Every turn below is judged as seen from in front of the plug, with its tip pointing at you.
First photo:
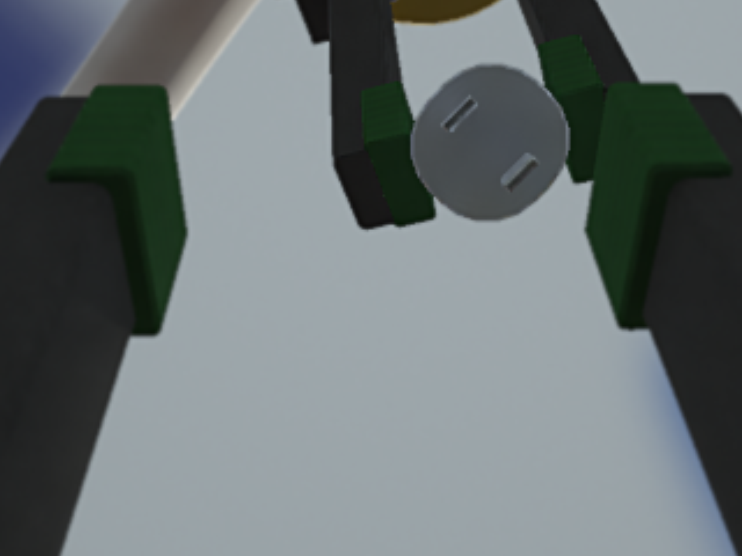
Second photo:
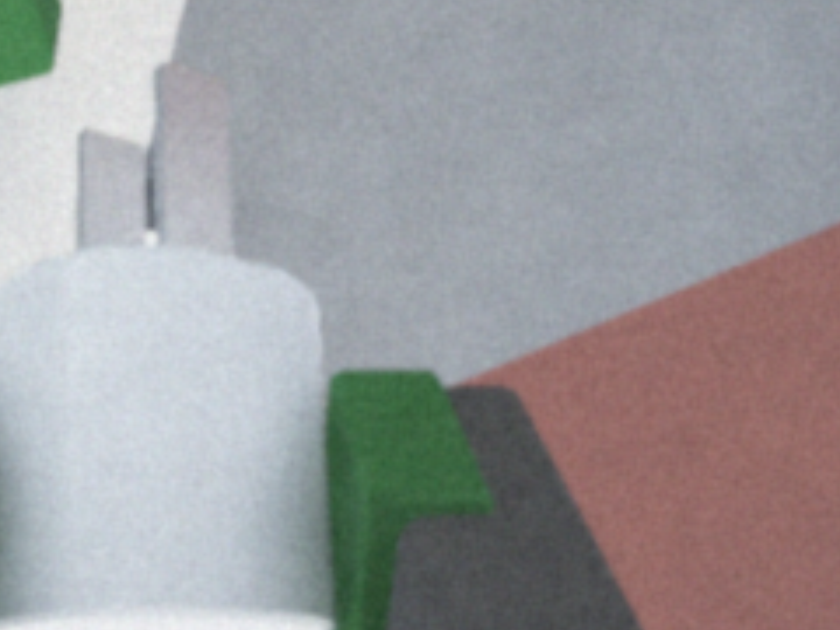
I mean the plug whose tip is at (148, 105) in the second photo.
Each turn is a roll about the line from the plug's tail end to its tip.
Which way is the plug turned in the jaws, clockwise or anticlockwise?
anticlockwise

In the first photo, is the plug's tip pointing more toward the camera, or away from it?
toward

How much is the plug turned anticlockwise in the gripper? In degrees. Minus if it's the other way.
31

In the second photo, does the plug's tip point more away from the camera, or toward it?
away
